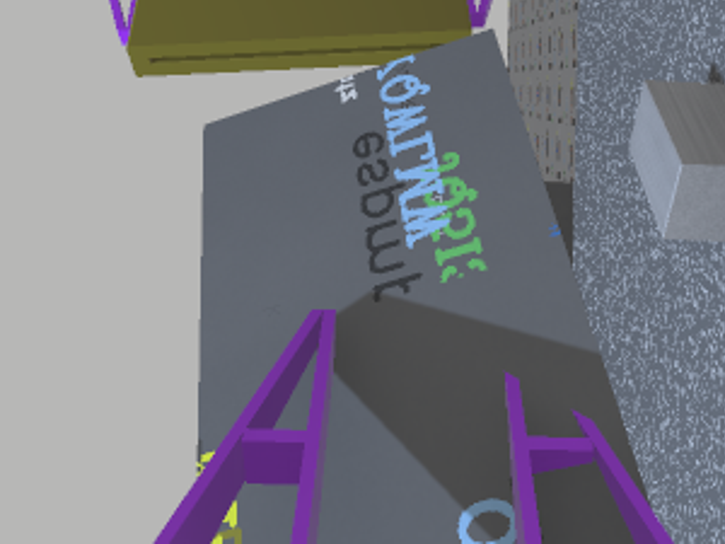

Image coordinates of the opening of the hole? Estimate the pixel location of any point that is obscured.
(301, 53)

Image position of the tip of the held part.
(346, 78)

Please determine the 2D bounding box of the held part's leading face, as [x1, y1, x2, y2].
[210, 29, 486, 124]

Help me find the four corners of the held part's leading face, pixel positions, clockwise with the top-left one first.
(210, 121), (485, 29), (486, 33), (213, 124)

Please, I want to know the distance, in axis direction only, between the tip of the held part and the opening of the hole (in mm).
7

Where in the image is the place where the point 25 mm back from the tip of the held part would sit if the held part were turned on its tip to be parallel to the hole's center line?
(348, 206)

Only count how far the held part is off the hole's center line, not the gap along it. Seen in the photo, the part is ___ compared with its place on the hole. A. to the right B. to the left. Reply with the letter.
A

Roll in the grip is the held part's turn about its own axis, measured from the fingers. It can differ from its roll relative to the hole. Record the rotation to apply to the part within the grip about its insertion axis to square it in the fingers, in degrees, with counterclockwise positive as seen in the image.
-17°

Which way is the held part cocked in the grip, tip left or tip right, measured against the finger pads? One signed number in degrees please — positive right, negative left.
-10

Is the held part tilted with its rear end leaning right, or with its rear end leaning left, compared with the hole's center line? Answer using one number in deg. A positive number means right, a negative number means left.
5

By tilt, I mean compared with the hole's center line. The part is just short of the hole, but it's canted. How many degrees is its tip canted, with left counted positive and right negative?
+5°

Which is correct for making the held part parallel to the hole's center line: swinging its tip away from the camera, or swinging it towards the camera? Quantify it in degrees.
4° towards

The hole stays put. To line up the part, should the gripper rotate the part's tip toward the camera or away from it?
Rotate the tip 4° toward the camera.

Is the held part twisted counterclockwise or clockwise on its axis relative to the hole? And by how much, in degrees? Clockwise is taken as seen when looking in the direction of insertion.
17° counterclockwise

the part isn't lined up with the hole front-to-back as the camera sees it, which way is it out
forward, toward the camera

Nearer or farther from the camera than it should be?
nearer
